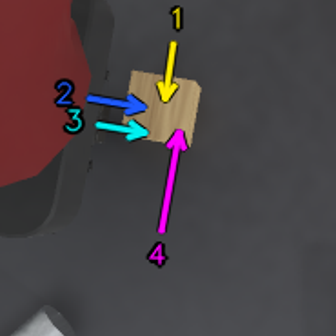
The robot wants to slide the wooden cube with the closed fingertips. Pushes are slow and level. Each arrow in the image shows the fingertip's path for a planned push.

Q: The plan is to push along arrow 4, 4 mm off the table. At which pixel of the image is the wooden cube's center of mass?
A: [162, 109]

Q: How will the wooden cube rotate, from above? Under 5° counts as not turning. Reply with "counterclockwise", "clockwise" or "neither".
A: counterclockwise
